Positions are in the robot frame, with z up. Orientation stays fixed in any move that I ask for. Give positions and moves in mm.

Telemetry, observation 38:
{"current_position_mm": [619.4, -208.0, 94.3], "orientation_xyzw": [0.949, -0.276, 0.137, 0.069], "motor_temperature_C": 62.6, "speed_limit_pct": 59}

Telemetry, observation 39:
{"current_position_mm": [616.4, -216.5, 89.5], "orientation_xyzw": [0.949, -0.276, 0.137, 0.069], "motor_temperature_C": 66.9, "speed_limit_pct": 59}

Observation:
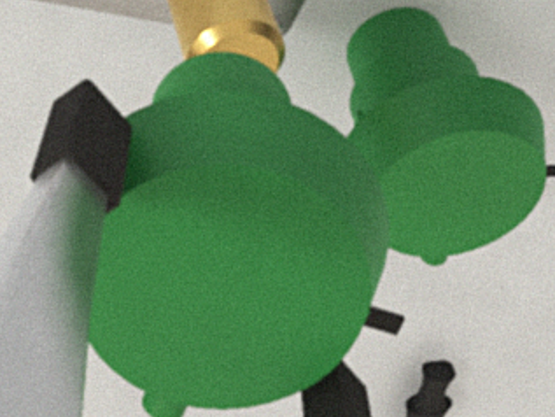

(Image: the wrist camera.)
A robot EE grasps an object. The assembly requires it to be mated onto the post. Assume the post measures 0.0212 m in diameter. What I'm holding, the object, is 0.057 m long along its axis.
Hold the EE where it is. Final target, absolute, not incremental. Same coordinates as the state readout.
[616.4, -216.5, 89.5]
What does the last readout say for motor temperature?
66.9 C
